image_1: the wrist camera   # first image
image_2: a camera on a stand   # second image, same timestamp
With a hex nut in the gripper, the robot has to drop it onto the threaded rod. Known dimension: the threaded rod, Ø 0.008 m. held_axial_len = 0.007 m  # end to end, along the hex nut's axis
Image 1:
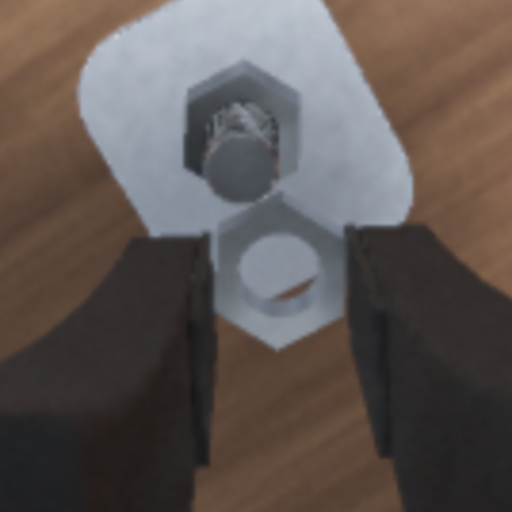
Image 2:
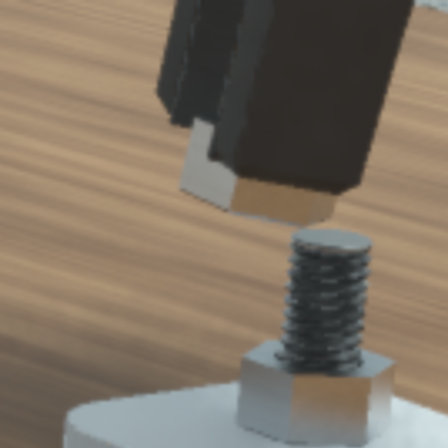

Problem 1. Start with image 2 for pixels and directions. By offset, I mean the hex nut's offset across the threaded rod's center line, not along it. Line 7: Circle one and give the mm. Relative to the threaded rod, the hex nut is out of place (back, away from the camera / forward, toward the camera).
Forward, toward the camera, 5.8 mm

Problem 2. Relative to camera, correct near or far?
Far

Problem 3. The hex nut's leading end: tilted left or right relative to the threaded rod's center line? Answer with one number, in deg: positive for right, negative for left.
-9

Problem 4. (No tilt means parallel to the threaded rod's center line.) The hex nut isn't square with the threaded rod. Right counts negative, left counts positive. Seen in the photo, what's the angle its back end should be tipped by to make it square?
9°
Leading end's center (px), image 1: [278, 260]
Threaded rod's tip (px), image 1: [241, 170]
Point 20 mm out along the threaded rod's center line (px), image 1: [239, 239]
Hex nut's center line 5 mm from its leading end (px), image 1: [279, 272]
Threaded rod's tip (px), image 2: [331, 237]
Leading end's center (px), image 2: [254, 205]
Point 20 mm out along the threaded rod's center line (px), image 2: [354, 22]
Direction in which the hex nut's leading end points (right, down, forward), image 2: [-0.20, 0.92, 0.34]
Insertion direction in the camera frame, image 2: [-0.05, 0.93, 0.36]
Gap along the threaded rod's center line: 3.6 mm
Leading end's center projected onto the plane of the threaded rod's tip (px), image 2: [250, 244]
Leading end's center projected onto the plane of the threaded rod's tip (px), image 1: [278, 248]
